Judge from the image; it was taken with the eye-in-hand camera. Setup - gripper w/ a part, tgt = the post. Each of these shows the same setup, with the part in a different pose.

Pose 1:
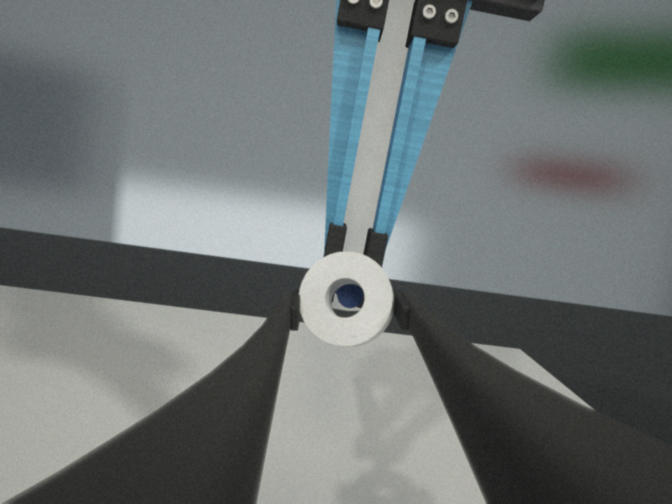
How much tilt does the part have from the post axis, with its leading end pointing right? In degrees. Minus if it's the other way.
11

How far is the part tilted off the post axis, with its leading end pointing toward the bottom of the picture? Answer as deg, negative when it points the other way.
15

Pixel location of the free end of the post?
[350, 295]

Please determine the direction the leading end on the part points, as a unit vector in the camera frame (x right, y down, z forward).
[0.17, 0.23, 0.96]

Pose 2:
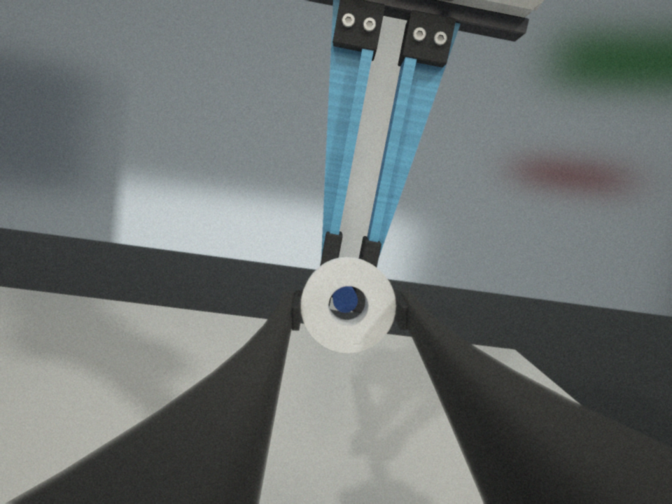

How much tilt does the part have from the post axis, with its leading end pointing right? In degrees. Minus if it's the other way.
0

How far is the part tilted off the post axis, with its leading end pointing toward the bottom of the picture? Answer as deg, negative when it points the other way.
0

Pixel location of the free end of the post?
[345, 300]

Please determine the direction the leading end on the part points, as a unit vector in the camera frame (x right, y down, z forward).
[-0.02, -0.02, 1.00]
